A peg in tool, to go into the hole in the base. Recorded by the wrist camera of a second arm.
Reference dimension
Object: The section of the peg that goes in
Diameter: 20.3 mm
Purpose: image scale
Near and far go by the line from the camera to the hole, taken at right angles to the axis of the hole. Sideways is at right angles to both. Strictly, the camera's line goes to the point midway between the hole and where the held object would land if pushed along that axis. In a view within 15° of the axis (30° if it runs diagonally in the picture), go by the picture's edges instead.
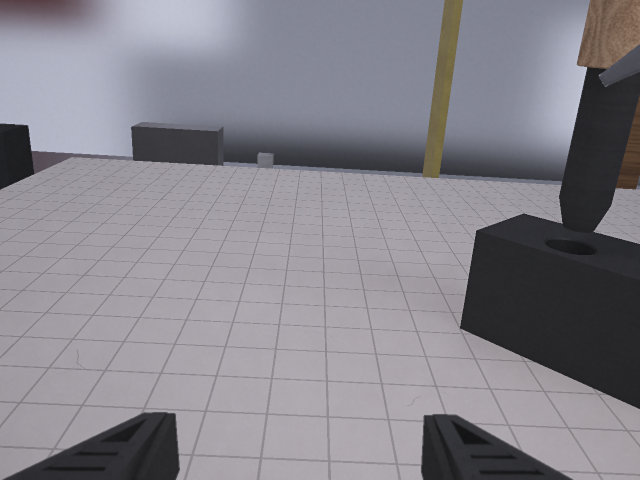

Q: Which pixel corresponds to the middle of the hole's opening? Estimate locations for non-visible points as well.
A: [570, 245]
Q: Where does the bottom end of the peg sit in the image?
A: [578, 227]
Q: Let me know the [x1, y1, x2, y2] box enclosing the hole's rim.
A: [545, 237, 596, 254]
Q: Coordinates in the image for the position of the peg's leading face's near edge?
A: [577, 231]
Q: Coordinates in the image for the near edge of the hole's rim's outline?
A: [568, 252]
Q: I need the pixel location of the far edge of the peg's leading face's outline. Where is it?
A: [579, 223]
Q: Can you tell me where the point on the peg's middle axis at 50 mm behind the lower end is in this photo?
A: [606, 109]
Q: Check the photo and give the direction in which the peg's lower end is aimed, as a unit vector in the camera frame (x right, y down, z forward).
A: [-0.05, 0.93, 0.37]
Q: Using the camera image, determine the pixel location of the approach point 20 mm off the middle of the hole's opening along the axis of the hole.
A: [580, 202]
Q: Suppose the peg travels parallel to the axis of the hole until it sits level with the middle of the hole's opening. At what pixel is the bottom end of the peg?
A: [573, 248]
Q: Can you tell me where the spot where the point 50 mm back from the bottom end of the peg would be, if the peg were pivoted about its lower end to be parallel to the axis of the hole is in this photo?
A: [606, 109]
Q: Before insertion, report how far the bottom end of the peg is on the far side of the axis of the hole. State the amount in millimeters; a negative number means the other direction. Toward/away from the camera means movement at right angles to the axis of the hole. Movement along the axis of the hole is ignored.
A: -3.4
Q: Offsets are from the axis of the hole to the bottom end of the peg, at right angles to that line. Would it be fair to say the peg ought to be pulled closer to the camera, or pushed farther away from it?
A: pushed
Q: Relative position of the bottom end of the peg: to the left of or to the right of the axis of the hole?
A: Right
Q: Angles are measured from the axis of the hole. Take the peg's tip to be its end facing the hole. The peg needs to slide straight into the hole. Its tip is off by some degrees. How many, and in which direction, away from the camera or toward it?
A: 2 degrees, away from the camera.
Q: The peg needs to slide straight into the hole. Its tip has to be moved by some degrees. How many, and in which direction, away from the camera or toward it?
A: 2 degrees, toward the camera.
